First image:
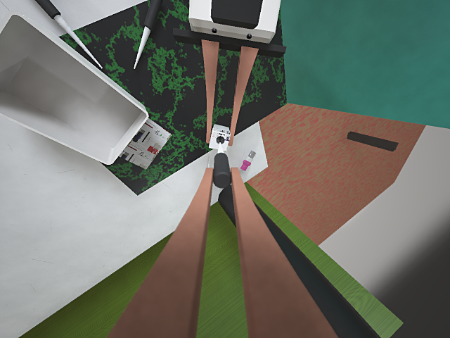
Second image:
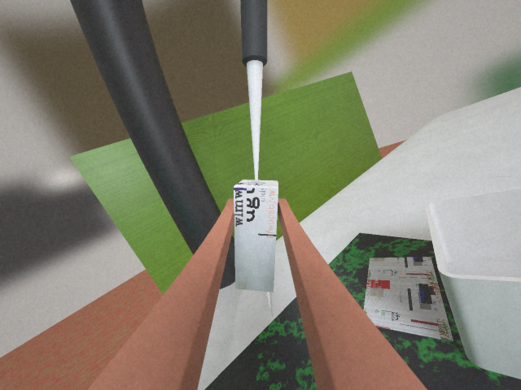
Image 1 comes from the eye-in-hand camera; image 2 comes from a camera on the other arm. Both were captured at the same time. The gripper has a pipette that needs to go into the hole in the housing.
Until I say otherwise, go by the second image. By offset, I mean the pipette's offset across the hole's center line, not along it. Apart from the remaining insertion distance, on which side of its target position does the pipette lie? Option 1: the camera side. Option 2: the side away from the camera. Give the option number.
2
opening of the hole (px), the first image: (220,140)
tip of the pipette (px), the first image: (220,143)
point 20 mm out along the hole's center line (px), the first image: (220,144)
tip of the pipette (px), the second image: (256,180)
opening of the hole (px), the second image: (256,182)
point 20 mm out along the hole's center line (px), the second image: (256,142)
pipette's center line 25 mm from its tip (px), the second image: (255,130)
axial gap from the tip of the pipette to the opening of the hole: 1 mm
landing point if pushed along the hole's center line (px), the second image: (256,182)
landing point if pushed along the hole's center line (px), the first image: (220,142)
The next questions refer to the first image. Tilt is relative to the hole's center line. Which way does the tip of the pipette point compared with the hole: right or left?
Left
